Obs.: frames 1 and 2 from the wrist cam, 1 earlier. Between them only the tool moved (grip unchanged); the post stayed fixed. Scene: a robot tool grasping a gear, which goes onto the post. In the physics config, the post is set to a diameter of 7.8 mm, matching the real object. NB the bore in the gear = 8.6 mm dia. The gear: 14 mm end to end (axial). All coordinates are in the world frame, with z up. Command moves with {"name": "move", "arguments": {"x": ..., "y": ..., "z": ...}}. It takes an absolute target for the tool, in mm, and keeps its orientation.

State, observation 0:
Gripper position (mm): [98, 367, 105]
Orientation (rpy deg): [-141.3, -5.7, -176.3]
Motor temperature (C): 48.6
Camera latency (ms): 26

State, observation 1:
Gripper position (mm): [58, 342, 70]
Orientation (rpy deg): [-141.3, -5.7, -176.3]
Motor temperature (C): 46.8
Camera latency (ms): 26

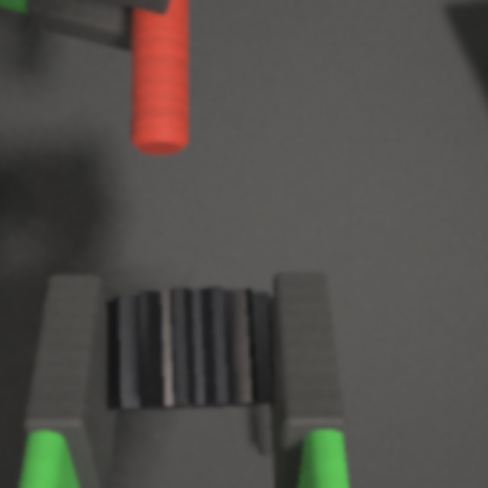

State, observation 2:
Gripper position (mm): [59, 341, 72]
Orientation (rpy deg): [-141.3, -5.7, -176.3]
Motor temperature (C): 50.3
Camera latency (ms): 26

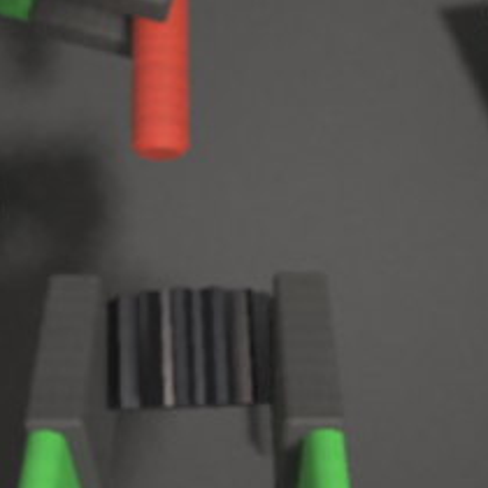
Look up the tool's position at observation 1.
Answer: [58, 342, 70]
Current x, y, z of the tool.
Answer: [59, 341, 72]
